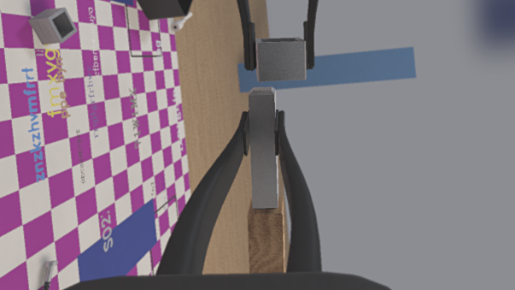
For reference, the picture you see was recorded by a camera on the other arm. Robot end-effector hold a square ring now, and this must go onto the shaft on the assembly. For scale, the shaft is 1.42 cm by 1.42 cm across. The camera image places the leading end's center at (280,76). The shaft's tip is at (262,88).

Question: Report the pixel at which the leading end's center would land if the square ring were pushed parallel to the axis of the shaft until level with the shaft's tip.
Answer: (280,89)
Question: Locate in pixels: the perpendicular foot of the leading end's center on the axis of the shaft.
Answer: (261,75)
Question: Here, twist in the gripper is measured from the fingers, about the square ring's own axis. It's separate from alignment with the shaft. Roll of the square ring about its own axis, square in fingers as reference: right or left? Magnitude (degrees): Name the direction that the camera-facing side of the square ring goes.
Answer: Right, 7°
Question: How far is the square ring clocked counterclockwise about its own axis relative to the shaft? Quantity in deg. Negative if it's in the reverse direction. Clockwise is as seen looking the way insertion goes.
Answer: 7
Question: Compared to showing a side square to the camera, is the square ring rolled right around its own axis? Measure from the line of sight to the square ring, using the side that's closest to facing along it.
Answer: Yes
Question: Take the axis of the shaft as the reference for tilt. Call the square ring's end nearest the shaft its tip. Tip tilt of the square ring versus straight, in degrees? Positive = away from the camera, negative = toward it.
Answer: +2°
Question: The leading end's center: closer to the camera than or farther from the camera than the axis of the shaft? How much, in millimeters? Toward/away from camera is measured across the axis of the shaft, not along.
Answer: Hard to tell from this view: somewhere between 7.0 mm closer and 6.0 mm farther. I'd look again from closer, or from another side.
